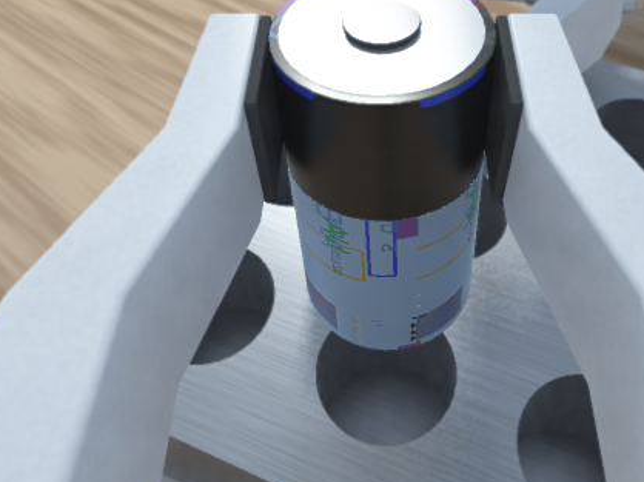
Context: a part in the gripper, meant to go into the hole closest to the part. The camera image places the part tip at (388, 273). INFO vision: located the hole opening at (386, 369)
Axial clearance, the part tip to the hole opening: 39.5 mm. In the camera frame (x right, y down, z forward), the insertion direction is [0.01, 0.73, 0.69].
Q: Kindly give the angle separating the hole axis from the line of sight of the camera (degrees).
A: 23°

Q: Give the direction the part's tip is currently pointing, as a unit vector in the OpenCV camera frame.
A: [0.02, 0.77, 0.64]

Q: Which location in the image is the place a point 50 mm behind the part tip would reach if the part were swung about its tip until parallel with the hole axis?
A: (387, 100)

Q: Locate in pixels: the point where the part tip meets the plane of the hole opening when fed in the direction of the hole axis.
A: (389, 358)

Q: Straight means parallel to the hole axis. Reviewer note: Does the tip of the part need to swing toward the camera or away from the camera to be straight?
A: The tip needs to swing 4° away from the camera.

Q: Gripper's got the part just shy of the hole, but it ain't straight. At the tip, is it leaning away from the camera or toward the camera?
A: Toward

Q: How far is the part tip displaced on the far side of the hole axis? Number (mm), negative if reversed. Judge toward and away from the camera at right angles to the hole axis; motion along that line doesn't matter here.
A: 2.6

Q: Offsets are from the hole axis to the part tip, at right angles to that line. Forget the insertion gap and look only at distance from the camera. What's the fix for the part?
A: Move it toward the camera.

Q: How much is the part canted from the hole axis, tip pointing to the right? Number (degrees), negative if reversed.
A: 1
